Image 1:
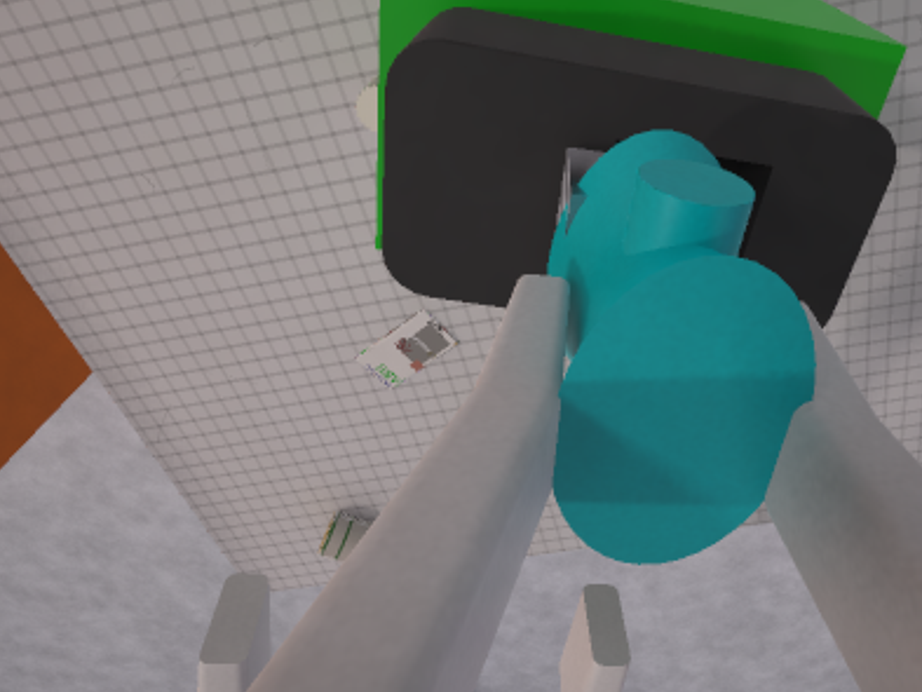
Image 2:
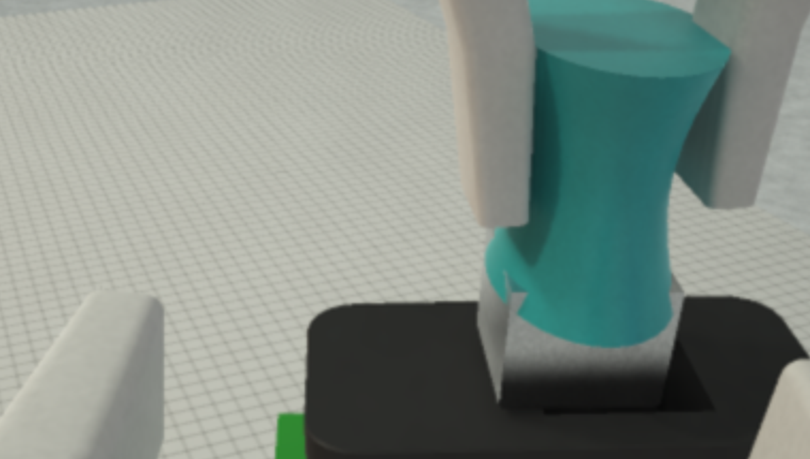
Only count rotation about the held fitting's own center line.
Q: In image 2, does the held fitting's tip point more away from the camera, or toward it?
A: Away

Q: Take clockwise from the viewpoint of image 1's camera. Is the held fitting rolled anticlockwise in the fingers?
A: No

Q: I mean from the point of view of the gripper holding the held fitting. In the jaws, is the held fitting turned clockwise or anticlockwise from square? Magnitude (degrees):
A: Clockwise, 3 degrees

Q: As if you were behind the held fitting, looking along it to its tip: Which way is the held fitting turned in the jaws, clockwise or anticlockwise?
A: Clockwise
